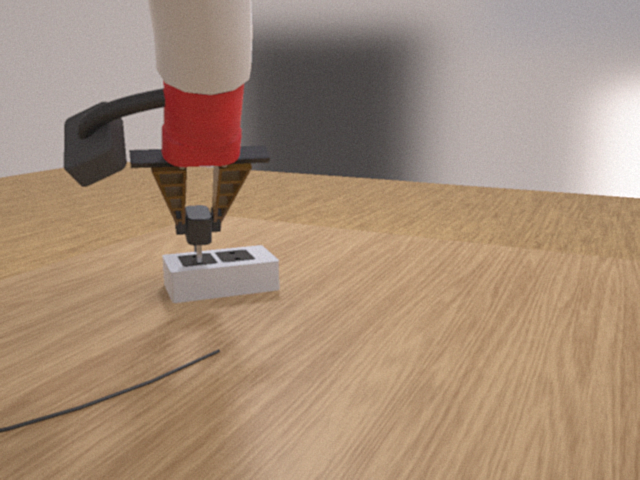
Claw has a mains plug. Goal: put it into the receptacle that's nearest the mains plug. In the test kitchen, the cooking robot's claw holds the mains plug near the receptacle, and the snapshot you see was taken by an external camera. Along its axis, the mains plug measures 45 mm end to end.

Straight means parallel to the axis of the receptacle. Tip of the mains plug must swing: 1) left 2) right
2

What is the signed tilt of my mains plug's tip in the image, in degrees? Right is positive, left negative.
-3°

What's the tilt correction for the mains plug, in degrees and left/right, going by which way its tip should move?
3° right

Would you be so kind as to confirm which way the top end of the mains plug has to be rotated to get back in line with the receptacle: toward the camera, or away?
Away

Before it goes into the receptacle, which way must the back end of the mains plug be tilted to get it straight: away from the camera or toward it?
The back end must be tilted 10° away from the camera.
